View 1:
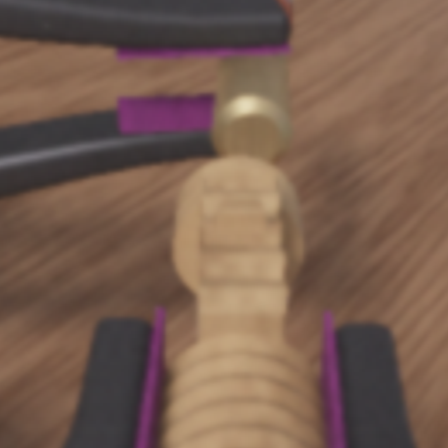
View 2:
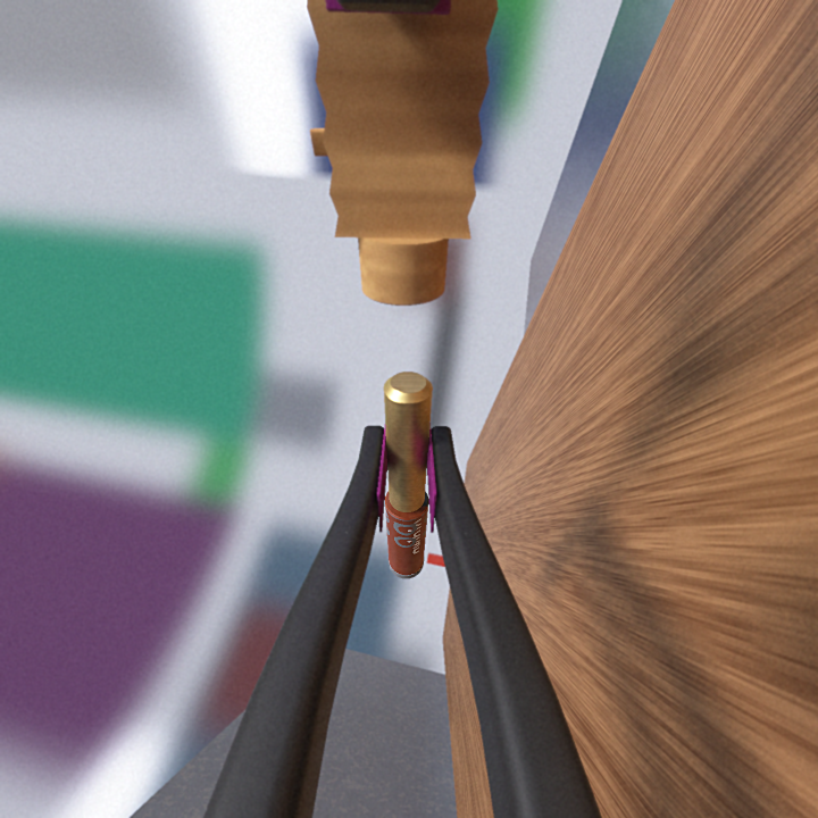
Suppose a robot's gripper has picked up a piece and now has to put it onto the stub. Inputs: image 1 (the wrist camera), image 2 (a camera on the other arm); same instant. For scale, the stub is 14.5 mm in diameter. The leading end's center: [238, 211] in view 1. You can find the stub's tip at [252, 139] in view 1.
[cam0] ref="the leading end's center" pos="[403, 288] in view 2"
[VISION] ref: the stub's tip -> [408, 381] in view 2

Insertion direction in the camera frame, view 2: [-0.01, 0.74, 0.67]
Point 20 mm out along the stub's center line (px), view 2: [408, 318]
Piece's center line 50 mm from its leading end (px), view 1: [241, 425]
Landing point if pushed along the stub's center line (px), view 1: [241, 132]
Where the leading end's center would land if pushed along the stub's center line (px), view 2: [403, 386]
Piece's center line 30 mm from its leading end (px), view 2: [403, 118]
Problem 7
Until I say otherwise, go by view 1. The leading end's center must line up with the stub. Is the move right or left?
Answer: Right
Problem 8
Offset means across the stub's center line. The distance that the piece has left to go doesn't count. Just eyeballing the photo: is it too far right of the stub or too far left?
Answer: It's too far left.
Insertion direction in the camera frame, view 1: [0.02, -0.54, 0.84]
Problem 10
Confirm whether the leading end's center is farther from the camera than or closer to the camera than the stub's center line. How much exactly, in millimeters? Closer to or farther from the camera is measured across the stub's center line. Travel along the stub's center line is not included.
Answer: Closer, 1.3 mm
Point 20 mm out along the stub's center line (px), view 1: [251, 192]
